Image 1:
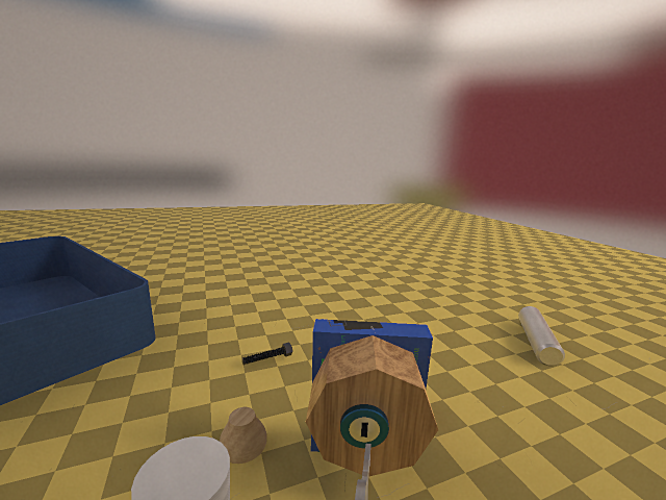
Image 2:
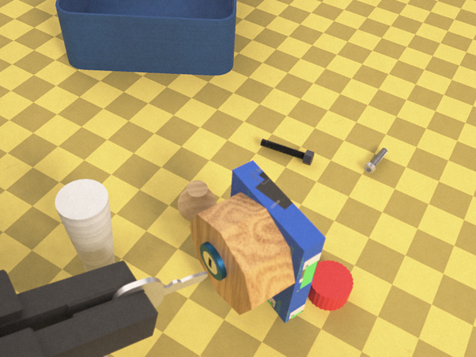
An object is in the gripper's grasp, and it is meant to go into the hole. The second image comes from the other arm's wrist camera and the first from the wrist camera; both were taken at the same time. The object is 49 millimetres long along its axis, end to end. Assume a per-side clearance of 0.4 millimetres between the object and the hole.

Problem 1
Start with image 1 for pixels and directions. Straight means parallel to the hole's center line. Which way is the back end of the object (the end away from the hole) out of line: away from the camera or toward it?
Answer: Toward it

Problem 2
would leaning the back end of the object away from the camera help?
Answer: yes

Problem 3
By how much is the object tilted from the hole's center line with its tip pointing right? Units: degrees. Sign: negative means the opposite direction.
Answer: 7

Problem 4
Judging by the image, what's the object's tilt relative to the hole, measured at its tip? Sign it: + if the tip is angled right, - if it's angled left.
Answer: 7°

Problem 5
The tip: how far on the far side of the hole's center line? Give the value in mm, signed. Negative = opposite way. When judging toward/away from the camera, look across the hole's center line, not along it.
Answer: 5.4

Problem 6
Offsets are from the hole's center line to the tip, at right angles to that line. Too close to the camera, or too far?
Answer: Too far.

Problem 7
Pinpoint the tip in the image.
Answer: x=368, y=445

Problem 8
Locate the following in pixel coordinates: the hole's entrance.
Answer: x=364, y=429

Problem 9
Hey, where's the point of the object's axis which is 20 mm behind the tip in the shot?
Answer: x=364, y=487

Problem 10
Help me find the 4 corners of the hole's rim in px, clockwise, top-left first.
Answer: x=361, y=422, x=368, y=422, x=367, y=437, x=360, y=436

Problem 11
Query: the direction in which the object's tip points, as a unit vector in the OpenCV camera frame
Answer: [0.16, -0.19, 0.97]

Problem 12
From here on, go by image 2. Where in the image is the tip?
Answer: x=206, y=273

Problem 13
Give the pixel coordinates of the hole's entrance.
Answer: x=210, y=262

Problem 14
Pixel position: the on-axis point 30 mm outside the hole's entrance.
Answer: x=158, y=291

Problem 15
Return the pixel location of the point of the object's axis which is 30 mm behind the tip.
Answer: x=151, y=294

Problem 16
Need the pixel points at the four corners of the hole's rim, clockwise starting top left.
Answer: x=208, y=256, x=211, y=260, x=211, y=268, x=208, y=264

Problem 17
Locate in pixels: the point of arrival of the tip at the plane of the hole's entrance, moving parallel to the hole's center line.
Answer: x=211, y=270

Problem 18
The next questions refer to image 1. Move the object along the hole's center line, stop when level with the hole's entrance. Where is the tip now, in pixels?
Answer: x=368, y=439

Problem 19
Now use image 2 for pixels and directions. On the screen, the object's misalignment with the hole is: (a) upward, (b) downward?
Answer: (b) downward
